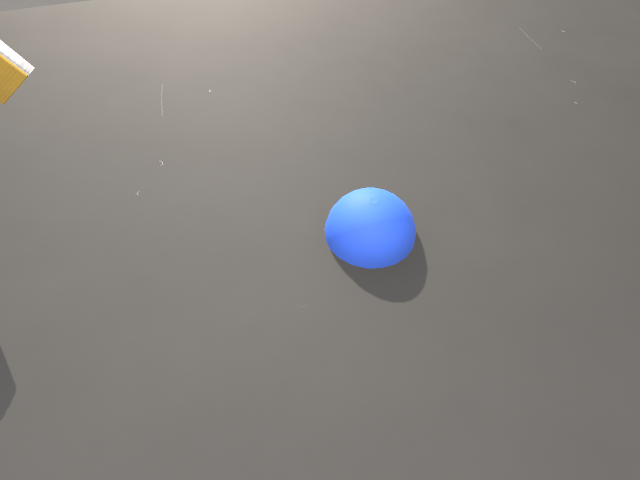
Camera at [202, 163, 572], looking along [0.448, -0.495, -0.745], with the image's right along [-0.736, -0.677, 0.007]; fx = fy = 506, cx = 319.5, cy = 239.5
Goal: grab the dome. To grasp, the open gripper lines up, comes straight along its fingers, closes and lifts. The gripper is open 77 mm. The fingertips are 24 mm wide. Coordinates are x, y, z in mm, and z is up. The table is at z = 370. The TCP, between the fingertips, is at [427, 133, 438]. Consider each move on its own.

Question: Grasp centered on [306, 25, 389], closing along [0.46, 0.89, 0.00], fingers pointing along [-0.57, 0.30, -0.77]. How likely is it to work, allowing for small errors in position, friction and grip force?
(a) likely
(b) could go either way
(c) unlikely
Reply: b

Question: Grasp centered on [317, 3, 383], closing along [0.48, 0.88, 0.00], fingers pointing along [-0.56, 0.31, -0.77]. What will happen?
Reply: It slips out of the fingers as they lift.
